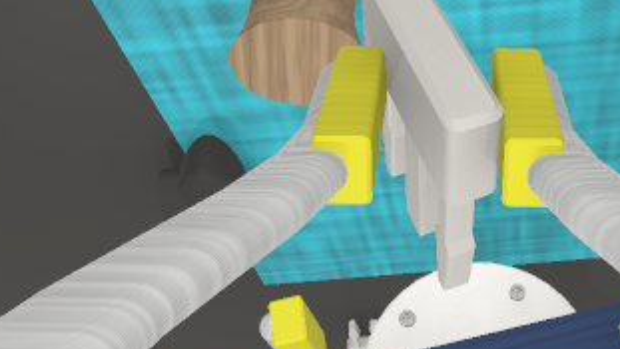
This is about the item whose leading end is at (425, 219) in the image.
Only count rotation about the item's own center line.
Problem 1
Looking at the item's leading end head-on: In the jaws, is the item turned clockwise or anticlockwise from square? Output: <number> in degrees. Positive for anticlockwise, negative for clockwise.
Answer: -23.0

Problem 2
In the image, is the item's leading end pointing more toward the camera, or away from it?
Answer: away
